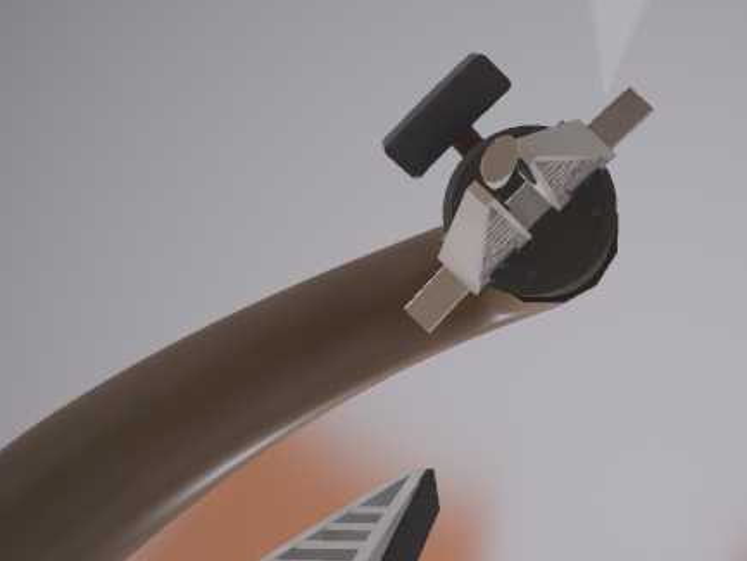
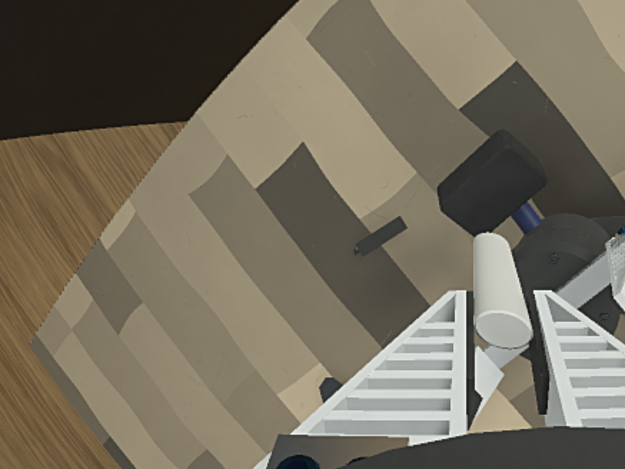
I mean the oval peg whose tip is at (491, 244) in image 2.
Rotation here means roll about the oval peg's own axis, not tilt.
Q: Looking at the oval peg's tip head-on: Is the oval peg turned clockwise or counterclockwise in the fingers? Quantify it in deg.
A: 16° counterclockwise
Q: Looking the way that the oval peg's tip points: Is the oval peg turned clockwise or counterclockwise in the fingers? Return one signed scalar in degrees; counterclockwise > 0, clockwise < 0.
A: -16
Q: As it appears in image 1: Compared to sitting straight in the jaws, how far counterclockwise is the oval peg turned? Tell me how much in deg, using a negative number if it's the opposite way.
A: +16
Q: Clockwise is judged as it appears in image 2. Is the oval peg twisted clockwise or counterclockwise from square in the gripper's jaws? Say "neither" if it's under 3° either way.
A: clockwise
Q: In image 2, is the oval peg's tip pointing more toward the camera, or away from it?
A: away
